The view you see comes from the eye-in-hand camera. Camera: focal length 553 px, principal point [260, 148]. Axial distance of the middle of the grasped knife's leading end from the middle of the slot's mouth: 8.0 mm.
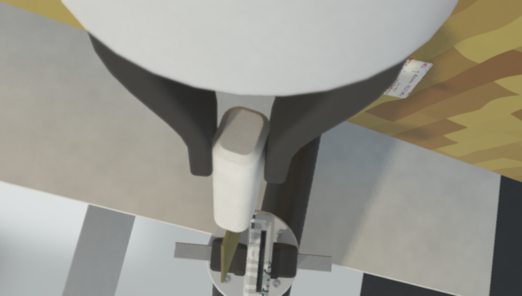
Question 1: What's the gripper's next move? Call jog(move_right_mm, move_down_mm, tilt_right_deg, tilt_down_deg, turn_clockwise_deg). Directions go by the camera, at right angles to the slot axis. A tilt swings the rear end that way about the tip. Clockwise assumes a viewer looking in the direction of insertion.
jog(14.1, 1.4, -2, 16, -14)

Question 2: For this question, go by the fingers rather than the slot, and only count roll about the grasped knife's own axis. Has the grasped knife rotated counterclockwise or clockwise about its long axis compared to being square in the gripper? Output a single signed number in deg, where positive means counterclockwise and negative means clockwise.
-14

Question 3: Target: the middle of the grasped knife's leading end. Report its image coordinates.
[231, 258]

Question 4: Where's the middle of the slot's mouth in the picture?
[261, 260]

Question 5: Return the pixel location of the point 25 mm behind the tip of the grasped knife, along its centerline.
[233, 243]

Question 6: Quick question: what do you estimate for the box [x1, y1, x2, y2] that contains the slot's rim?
[255, 229, 267, 292]

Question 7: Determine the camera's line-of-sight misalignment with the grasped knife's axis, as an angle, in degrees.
15°

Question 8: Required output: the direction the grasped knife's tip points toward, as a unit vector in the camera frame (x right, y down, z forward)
[-0.07, 0.44, 0.90]

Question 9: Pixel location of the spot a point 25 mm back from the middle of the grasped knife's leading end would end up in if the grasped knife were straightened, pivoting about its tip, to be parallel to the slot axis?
[231, 260]

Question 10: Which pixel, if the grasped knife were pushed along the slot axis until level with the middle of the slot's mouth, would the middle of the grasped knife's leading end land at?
[232, 257]
